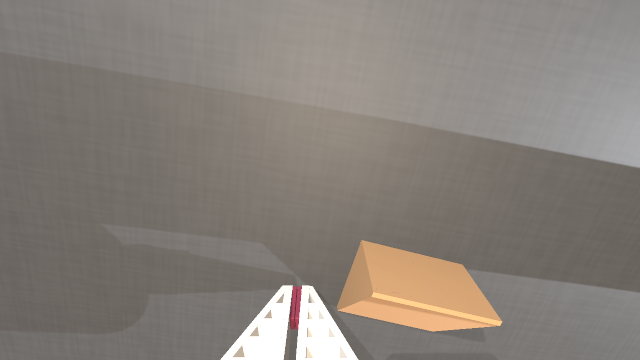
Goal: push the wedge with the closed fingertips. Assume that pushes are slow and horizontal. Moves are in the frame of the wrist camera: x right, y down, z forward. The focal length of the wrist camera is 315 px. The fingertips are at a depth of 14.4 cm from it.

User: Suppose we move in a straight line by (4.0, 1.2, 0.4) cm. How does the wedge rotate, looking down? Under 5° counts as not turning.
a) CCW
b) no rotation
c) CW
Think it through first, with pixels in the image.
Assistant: The push goes from (297, 291) to (383, 313).
In the image, it goes mostly right.
The center of mass is at (408, 294). Projected to the push's height, it's at (404, 283).
The push's line passes below the center of mass.
Pushing right, below the center of mass, turns it counterclockwise.
Answer: a

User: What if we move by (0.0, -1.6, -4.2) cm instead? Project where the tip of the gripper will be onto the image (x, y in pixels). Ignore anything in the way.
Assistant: (288, 288)

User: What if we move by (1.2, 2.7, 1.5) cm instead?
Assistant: (323, 334)
